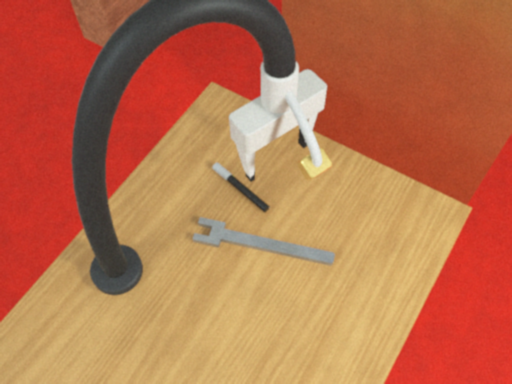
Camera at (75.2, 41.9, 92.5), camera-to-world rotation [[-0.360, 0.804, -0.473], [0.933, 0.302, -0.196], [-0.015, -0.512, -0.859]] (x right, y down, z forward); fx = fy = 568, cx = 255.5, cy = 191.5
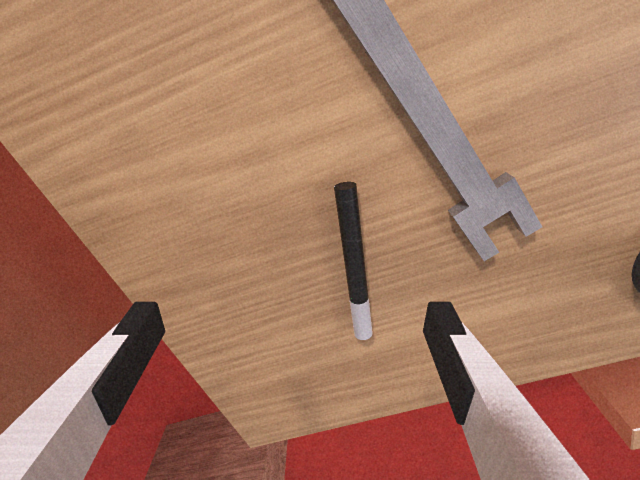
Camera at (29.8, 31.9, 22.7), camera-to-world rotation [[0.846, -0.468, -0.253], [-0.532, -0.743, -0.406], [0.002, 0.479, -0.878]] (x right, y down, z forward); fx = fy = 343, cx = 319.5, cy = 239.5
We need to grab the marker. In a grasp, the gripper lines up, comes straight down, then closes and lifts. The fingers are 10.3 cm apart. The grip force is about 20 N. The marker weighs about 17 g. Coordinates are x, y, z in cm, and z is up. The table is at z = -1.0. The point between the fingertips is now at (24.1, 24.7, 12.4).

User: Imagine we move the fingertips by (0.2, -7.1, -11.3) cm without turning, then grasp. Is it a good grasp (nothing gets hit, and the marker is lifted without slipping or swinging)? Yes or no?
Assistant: No

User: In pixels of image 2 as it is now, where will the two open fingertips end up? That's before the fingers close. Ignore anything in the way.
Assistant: (289, 276) and (424, 276)

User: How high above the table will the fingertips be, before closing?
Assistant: 2.1 cm

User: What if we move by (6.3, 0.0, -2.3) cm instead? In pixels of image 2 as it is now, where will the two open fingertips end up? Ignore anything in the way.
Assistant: (298, 214) and (553, 215)

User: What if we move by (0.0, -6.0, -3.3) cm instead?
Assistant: (265, 348) and (453, 347)

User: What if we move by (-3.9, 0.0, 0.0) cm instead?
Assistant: (94, 355) and (338, 355)

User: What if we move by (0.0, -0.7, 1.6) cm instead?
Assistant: (158, 360) and (445, 360)
